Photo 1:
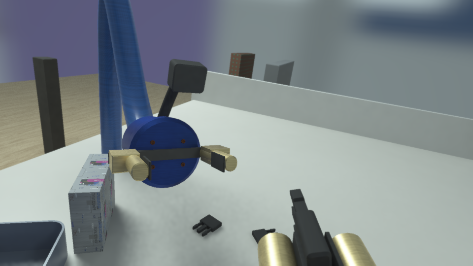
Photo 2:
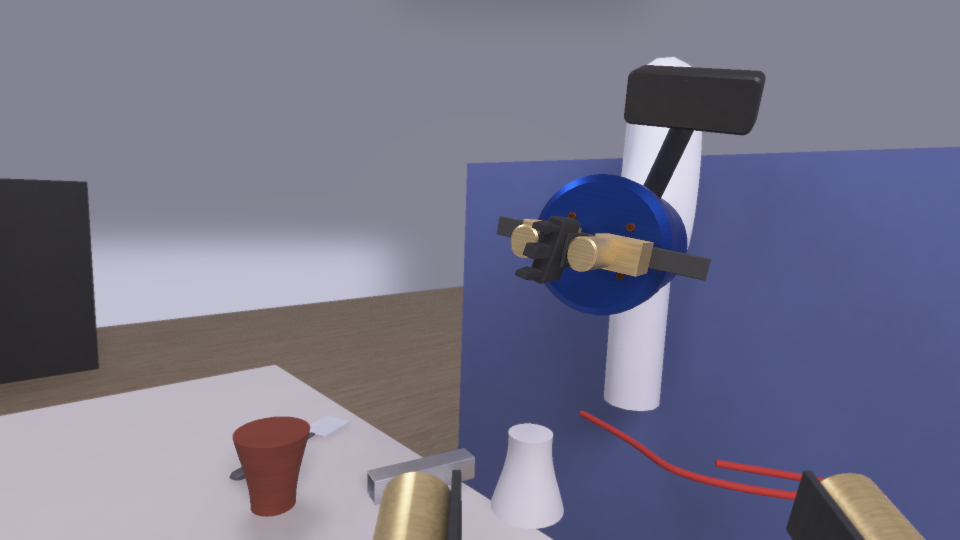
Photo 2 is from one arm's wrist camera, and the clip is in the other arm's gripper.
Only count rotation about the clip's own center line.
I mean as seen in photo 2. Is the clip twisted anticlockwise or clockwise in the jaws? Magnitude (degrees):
9.6° clockwise
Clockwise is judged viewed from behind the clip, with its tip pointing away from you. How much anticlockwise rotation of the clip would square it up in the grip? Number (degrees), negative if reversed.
-9.6
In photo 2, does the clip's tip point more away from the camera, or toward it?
Toward
